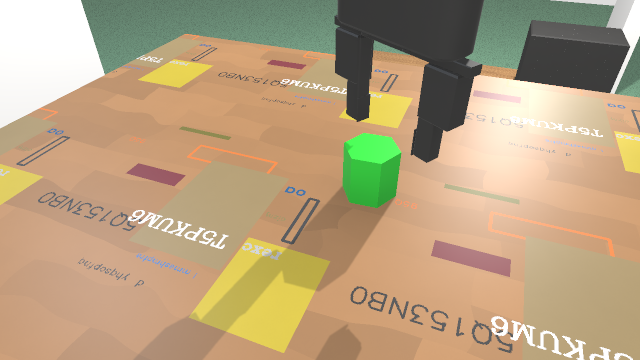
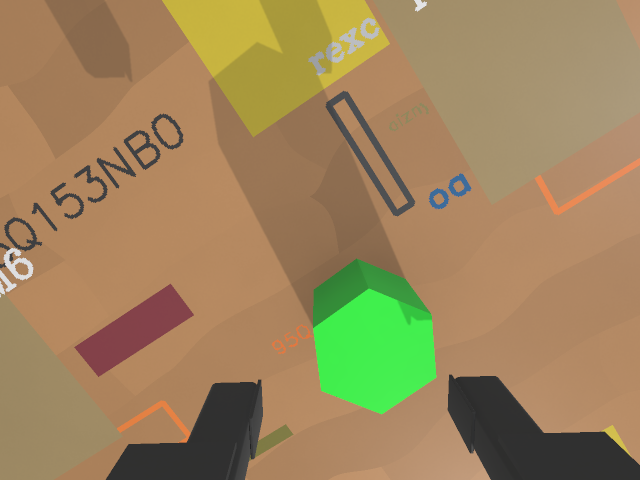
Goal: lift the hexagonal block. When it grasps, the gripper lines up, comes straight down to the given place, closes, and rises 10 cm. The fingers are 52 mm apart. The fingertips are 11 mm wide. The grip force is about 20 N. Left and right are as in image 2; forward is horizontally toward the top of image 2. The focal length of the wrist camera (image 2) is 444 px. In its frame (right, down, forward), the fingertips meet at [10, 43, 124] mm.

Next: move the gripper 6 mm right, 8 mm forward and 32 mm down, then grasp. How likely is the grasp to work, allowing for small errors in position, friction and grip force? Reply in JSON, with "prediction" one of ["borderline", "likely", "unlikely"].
{"prediction": "likely"}

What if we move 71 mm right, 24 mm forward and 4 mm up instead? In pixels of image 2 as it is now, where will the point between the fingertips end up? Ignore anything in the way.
[626, 316]

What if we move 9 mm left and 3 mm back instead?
[322, 405]

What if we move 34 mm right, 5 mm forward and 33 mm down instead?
[444, 332]

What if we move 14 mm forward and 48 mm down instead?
[344, 295]

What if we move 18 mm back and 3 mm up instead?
[355, 460]

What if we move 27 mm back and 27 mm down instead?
[347, 424]

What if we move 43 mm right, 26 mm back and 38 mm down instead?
[458, 404]

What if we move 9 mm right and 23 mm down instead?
[375, 358]
